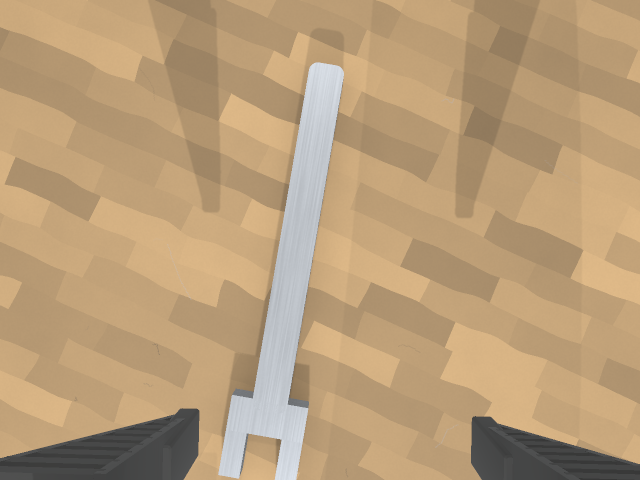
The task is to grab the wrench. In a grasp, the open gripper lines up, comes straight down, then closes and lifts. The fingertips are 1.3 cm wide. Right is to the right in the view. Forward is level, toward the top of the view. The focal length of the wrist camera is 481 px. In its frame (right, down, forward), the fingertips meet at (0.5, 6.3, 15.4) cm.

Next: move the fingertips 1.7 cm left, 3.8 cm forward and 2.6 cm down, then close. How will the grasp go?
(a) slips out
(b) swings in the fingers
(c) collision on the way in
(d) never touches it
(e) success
d

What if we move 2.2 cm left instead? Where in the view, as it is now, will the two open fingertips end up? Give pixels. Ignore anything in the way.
(131, 432) and (402, 439)

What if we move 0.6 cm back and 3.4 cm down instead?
(222, 412) and (444, 419)

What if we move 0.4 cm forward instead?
(199, 420) and (470, 427)
